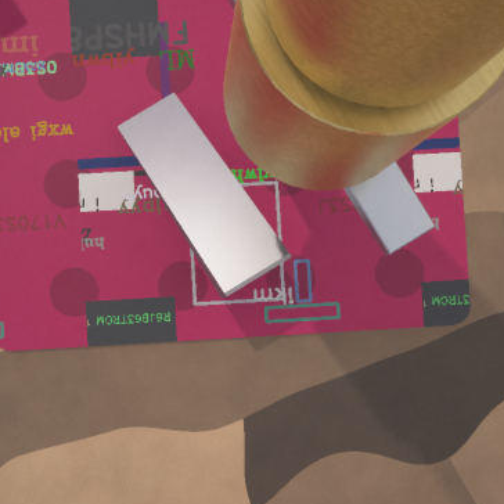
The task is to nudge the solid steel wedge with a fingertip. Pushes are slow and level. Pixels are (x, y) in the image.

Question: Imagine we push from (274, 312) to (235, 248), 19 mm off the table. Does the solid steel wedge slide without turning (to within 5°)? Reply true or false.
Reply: true
